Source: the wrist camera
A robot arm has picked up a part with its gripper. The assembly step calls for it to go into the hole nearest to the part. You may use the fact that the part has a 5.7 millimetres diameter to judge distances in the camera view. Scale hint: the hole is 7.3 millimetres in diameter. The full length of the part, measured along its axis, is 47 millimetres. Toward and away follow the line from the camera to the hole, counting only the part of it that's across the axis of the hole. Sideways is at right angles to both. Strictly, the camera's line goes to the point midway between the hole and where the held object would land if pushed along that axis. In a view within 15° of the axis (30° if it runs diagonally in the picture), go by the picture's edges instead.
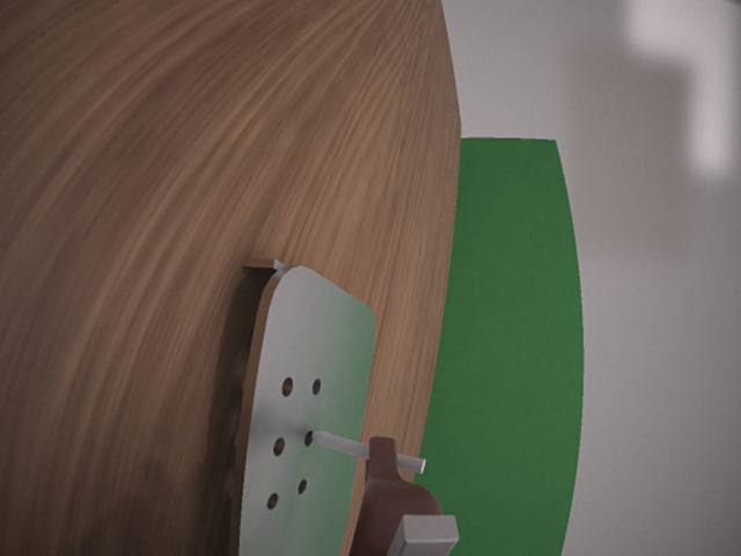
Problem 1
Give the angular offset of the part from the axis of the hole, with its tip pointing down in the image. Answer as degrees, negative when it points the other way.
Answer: -3.3
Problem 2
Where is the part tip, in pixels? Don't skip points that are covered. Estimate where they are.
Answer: (313, 435)
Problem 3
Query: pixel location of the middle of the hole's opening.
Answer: (309, 438)
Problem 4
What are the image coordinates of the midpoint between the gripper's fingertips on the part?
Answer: (380, 447)
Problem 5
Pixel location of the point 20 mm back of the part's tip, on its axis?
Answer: (357, 449)
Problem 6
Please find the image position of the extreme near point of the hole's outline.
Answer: (305, 437)
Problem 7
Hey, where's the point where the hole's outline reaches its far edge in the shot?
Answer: (312, 439)
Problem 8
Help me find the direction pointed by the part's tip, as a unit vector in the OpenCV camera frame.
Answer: [-0.93, -0.11, 0.36]
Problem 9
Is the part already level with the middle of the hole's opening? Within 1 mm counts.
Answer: Yes
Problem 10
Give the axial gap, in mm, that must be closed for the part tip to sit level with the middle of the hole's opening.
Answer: 1 mm
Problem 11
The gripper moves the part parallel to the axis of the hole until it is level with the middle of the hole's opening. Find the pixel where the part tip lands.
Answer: (312, 434)
